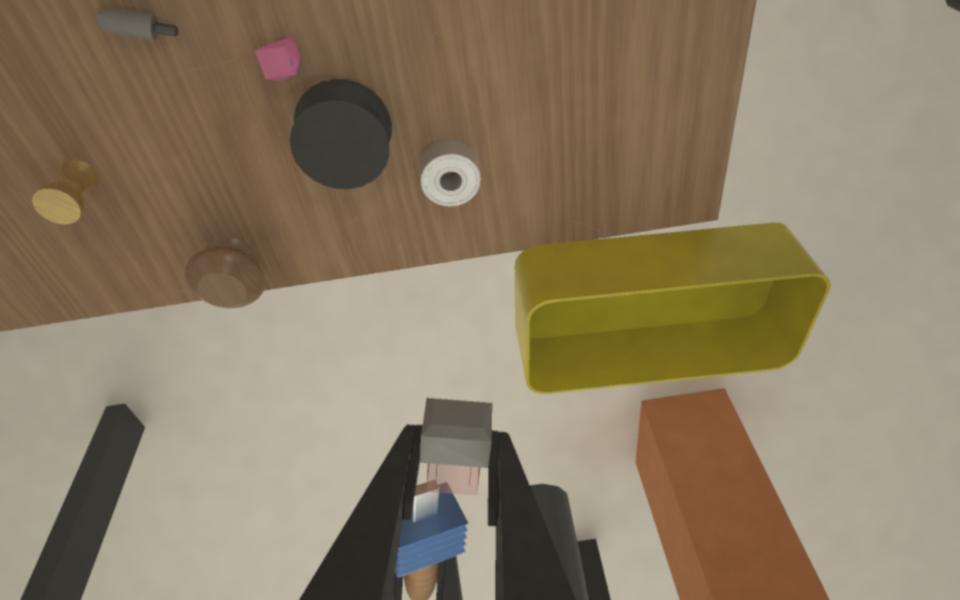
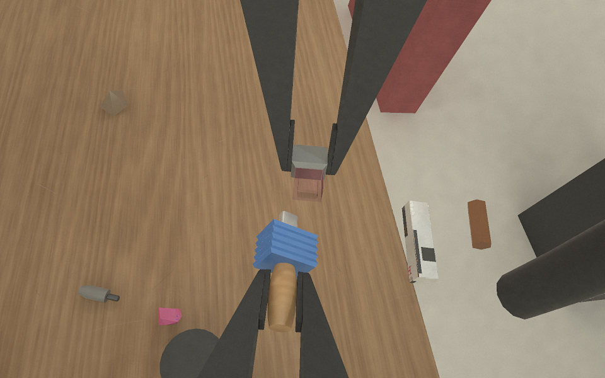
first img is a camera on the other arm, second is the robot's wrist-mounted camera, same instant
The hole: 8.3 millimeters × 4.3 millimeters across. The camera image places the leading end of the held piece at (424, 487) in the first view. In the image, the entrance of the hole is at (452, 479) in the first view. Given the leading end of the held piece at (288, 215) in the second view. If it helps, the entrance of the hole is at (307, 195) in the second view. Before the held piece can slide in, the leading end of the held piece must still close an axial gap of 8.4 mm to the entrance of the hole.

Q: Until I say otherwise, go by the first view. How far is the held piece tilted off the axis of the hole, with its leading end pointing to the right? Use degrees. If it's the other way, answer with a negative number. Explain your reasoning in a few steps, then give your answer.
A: Leading end at (424, 487)
30 mm back along its center line: (421, 558)
If it were straight, that would be at (422, 550)
The difference has a component of 0.2 px to the left
At about 3.55 px/mm, that's 0.2 / 3.55 = 0.1 mm
Its rear end leans asin(0.1 / 30) = 0° that way
Answer: 0
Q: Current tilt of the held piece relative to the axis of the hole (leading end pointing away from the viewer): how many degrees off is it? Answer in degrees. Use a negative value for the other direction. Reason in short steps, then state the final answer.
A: Leading end at (424, 487)
30 mm back along its center line: (421, 558)
If it were straight, that would be at (422, 550)
The difference has a component of 8.9 px toward the viewer
At about 3.37 px/mm, that's 8.9 / 3.37 = 2.6 mm
Its rear end leans asin(2.6 / 30) = 5° that way, so its leading end points away from the viewer
Answer: 5
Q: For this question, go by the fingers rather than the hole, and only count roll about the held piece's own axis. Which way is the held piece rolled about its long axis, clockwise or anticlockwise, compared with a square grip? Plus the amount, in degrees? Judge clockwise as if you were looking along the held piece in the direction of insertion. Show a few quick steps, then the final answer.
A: Across its leading end, its midline runs from (411, 492) to (437, 483)
Square in the fingers, that would run from (410, 486) to (438, 489)
So it's rolled about 27° clockwise
Answer: Clockwise, 27 deg
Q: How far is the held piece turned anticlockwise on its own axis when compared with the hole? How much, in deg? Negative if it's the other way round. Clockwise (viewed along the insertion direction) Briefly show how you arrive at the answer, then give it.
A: Across its leading end, its midline runs from (411, 492) to (437, 483)
Matched to the hole, that would run from (410, 486) to (438, 489)
So it's rolled about 27° clockwise
Answer: -27
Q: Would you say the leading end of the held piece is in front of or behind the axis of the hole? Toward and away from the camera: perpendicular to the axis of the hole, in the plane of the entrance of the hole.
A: Behind
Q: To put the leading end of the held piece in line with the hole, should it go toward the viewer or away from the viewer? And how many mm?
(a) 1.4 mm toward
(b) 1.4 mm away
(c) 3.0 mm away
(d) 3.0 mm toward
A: d
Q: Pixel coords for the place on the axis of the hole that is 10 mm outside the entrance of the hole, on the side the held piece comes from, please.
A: (450, 503)
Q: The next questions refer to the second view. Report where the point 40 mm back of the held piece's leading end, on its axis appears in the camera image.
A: (281, 311)
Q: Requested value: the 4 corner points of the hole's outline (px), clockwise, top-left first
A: (297, 191), (317, 193), (316, 199), (297, 197)
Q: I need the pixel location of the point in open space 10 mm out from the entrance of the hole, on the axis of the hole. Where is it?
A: (306, 216)
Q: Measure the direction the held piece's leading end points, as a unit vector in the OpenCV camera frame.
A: [0.04, -0.77, 0.64]
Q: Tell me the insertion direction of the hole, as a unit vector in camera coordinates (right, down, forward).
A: [0.05, -0.82, 0.57]
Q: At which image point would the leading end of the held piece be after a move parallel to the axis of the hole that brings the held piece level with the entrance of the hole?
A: (290, 197)
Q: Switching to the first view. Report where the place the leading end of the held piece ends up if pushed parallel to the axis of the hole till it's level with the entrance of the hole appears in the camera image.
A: (425, 467)
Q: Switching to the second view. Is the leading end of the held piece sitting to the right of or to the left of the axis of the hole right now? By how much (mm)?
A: Left, 7.0 mm
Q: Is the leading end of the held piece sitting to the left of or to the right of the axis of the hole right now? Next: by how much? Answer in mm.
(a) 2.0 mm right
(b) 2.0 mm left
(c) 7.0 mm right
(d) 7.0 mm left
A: d
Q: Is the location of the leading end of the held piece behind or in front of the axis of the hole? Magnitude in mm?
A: Behind, 2.5 mm
